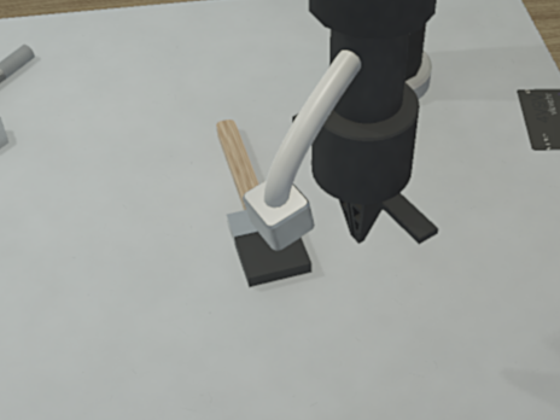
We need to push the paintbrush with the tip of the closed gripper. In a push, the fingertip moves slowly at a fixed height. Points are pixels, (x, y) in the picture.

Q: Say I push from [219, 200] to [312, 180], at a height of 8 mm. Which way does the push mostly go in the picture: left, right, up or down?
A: right

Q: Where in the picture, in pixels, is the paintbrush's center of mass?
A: [257, 212]

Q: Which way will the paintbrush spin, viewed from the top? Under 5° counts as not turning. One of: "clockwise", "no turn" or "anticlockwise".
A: clockwise
